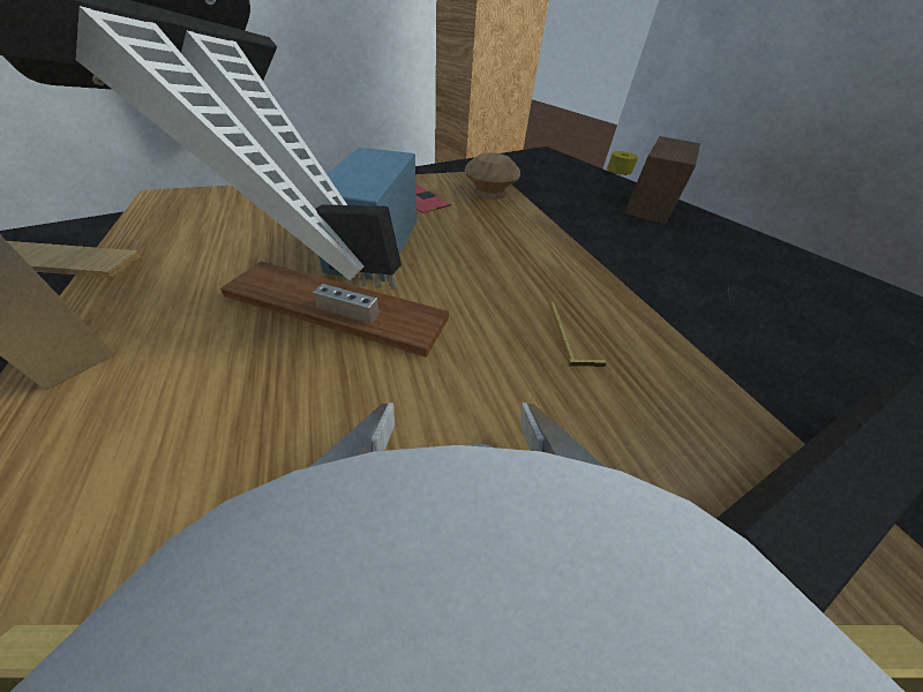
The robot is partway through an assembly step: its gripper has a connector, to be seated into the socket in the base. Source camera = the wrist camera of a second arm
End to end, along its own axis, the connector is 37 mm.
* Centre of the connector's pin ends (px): [371, 285]
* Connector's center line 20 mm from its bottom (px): [359, 246]
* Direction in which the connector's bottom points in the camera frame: [0.10, 0.75, 0.65]
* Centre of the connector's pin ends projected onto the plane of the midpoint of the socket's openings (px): [373, 302]
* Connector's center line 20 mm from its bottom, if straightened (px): [365, 248]
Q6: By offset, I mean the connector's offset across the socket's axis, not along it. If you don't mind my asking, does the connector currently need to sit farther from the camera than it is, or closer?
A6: farther
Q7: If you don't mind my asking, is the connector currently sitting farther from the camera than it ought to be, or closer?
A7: closer
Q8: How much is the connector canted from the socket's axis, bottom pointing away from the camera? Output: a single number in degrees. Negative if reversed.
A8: -6
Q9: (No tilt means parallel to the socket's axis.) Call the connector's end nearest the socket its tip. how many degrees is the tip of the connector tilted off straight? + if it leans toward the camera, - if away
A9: +6°
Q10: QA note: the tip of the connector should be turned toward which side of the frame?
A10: Left
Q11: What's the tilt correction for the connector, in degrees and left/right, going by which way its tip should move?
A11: 7° left
